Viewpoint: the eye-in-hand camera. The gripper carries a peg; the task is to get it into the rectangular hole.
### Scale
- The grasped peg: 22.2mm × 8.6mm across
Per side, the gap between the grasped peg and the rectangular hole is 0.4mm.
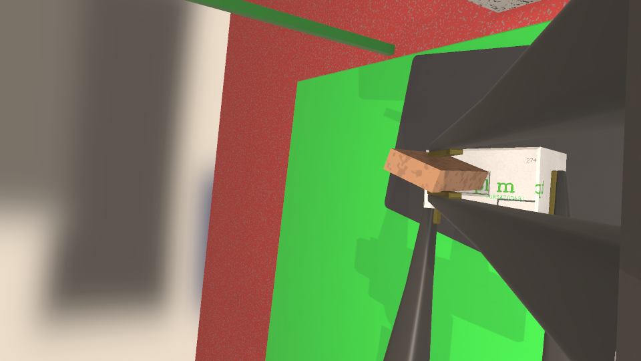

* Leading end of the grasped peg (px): (462, 171)
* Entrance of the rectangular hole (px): (462, 182)
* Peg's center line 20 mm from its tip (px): (443, 170)
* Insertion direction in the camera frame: [0.71, 0.03, 0.71]
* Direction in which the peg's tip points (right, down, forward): [0.67, 0.00, 0.74]
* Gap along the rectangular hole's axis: 0.001 m
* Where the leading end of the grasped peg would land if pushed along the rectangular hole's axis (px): (463, 171)
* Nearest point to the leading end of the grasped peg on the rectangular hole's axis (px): (461, 182)
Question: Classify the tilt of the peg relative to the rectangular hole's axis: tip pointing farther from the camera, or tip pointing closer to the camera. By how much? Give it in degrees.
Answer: 3° farther
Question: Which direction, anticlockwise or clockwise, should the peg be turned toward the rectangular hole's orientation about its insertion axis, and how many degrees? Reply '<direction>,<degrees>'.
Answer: anticlockwise,22
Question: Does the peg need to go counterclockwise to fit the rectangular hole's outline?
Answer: Yes
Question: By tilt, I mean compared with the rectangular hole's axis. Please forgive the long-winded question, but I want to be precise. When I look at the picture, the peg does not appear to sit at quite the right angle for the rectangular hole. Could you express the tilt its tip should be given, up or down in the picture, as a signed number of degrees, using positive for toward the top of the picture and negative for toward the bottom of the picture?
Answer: -2°
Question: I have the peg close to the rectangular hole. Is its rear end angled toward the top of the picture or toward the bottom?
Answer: Bottom
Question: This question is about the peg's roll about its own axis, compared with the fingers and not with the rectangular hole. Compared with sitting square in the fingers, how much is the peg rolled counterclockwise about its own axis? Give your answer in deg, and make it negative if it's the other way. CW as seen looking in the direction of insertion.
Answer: -22
